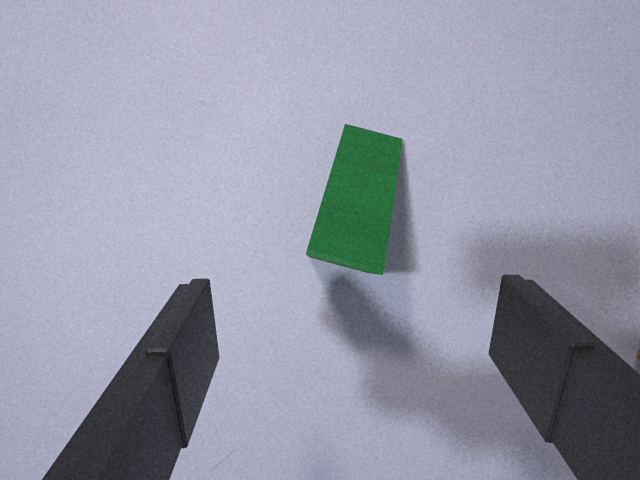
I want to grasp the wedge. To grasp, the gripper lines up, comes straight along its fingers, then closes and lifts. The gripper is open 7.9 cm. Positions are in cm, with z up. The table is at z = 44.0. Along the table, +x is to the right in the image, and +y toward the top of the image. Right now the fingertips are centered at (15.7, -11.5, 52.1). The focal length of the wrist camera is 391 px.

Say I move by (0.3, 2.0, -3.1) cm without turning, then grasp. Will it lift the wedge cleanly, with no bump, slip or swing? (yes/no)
no

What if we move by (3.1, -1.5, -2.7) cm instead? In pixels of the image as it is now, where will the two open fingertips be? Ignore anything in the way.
(324, 353) and (550, 349)

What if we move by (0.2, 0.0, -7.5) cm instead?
(260, 298) and (426, 296)
